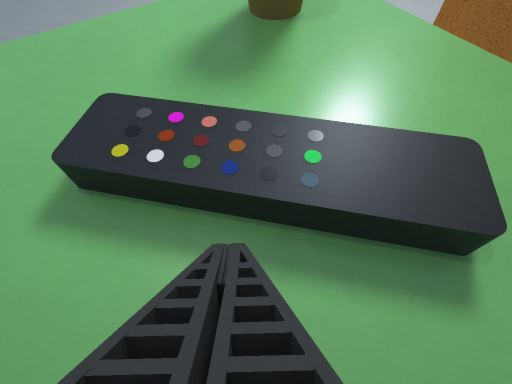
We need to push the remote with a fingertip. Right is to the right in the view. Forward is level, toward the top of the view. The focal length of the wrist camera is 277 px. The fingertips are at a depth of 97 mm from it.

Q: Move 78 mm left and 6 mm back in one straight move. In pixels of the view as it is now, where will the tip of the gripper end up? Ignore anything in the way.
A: (1, 277)

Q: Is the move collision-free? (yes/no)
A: yes
